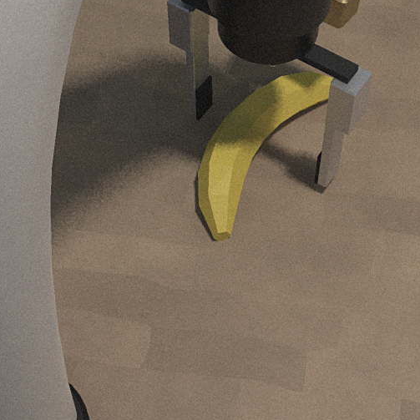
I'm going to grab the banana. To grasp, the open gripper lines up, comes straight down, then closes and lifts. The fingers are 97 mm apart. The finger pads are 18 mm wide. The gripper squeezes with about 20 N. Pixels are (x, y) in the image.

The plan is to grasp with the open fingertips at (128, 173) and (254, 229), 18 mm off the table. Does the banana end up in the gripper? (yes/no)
no
